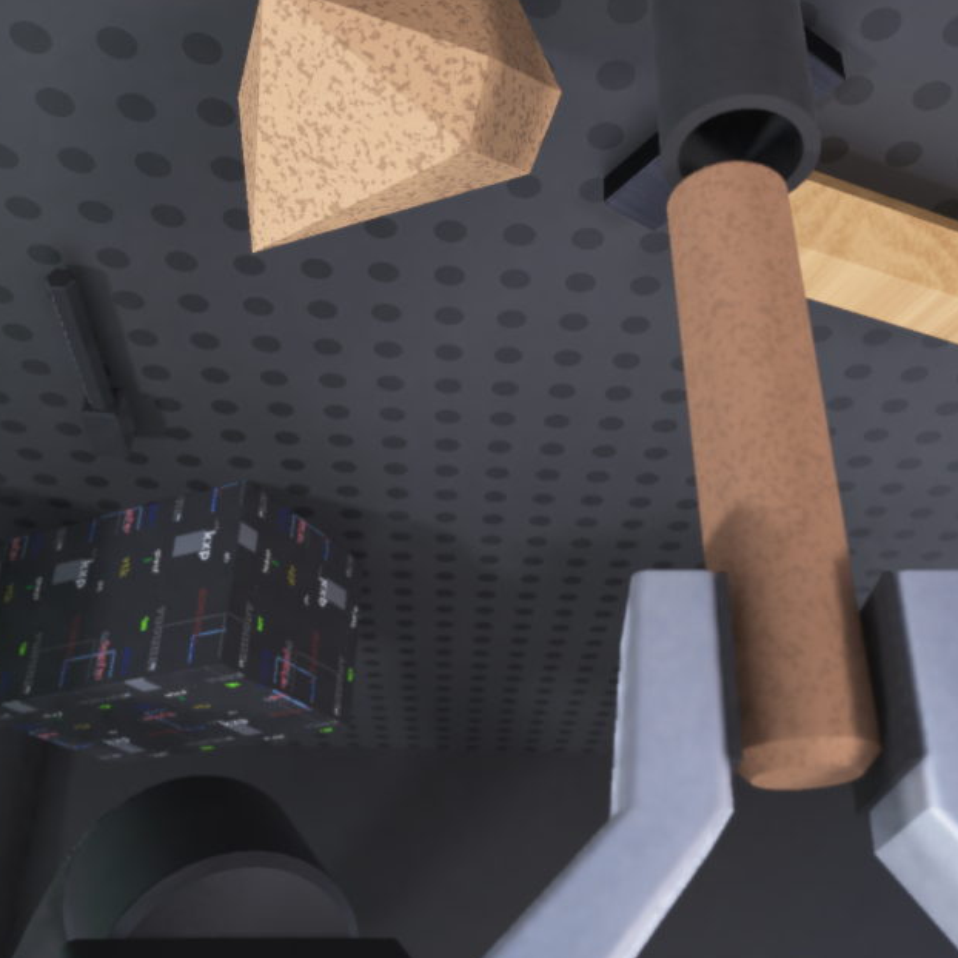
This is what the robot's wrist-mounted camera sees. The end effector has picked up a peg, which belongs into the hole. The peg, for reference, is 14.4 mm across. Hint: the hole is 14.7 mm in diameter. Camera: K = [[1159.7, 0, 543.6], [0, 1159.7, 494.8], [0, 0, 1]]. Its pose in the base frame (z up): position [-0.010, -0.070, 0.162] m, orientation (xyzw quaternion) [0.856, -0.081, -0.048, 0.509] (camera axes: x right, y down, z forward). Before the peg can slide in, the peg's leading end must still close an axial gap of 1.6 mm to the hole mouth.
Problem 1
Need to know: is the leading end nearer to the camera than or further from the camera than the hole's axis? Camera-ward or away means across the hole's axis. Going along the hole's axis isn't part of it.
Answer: Further

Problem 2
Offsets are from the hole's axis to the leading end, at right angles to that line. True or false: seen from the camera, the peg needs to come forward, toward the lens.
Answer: True

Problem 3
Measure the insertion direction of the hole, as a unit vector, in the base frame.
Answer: [0.00, 0.00, -1.00]

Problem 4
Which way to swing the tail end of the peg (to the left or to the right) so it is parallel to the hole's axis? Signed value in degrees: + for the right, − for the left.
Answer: -2

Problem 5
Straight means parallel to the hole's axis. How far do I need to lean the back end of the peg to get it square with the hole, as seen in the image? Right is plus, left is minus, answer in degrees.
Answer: -2°

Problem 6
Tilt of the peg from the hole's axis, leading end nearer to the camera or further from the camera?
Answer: Nearer

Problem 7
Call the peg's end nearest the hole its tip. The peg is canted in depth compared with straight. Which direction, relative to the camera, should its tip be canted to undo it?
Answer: Away from the camera

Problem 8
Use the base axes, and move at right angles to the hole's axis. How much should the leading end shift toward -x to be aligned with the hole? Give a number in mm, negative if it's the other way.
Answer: -2

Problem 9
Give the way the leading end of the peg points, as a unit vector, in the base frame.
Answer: [-0.03, 0.05, -1.00]

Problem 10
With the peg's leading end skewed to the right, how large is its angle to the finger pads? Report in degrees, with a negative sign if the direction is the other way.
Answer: -2

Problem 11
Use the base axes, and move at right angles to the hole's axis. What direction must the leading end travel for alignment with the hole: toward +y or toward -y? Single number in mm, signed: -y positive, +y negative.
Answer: -4

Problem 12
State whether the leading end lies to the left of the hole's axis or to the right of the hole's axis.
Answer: Left

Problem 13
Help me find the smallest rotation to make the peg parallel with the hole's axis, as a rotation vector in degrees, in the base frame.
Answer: [-3, -2, 0]
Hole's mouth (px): (740, 156)
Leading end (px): (725, 190)
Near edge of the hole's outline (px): (735, 109)
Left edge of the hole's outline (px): (678, 165)
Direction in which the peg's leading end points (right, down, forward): [-0.04, -0.90, 0.44]
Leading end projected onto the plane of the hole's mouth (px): (724, 180)
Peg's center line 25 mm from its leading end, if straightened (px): (742, 361)
